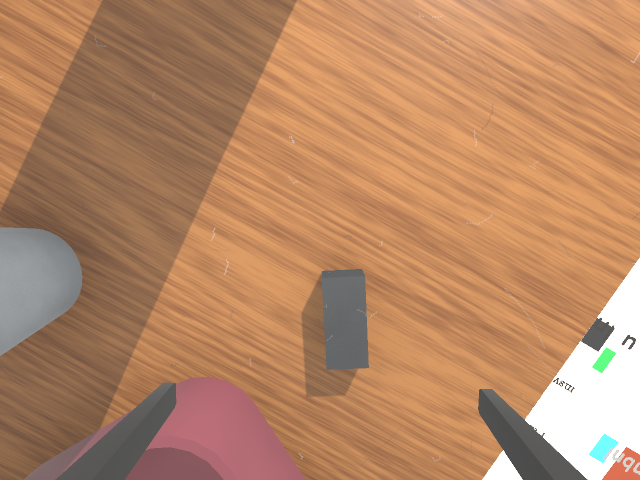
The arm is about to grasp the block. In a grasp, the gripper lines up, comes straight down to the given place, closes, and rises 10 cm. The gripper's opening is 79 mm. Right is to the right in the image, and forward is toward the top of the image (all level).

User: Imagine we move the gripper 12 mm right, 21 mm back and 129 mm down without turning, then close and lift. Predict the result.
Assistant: It's held firmly, and lifts cleanly.

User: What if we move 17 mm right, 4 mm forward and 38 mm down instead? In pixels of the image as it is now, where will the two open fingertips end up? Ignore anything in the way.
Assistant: (262, 328) and (487, 332)
